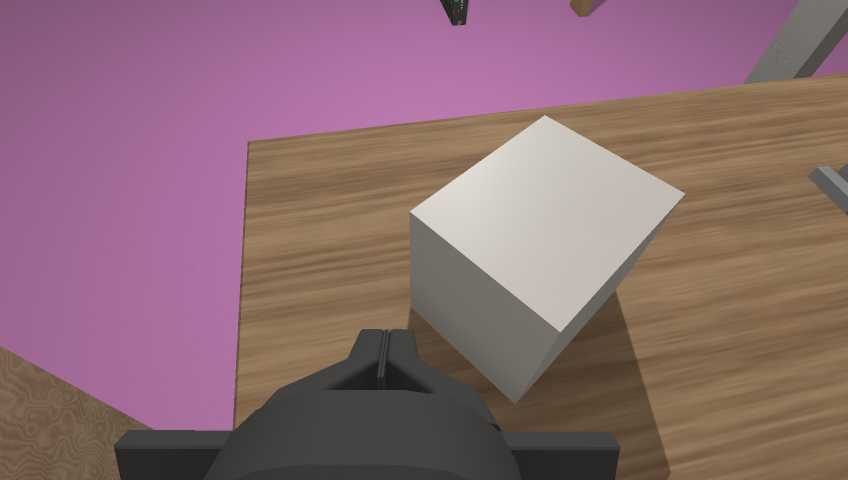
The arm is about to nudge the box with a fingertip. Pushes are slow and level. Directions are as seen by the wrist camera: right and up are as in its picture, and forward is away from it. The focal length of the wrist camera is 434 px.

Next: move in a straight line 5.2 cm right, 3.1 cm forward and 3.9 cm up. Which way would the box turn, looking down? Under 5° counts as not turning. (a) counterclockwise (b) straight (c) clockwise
b

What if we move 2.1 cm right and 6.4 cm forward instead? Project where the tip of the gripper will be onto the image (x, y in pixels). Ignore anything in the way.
(439, 321)

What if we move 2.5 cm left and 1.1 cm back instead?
(311, 363)
